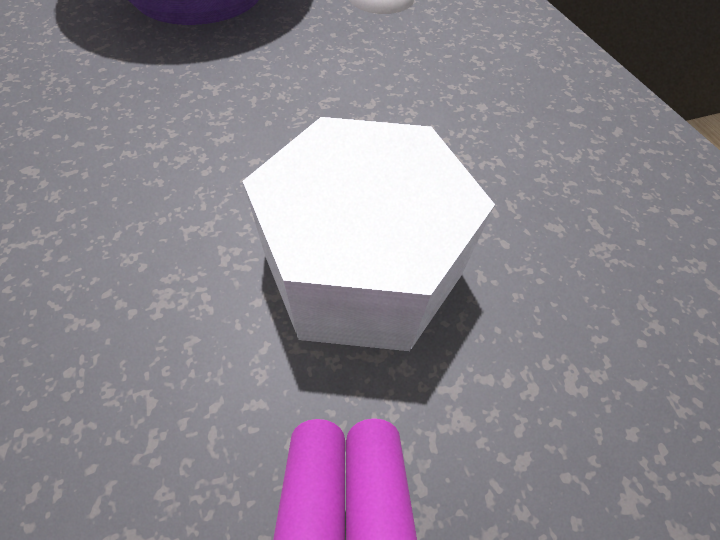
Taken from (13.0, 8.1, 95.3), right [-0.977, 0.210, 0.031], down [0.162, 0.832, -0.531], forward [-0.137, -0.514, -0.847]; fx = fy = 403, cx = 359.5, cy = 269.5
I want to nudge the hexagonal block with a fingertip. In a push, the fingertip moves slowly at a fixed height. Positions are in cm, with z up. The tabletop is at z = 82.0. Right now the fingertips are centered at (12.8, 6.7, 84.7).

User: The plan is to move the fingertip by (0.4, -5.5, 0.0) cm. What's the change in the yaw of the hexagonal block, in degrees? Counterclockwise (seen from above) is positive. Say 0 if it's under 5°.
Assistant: -16

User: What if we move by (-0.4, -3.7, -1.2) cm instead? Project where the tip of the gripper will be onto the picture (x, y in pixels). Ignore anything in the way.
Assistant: (335, 331)

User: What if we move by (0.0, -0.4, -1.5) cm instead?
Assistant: (343, 443)
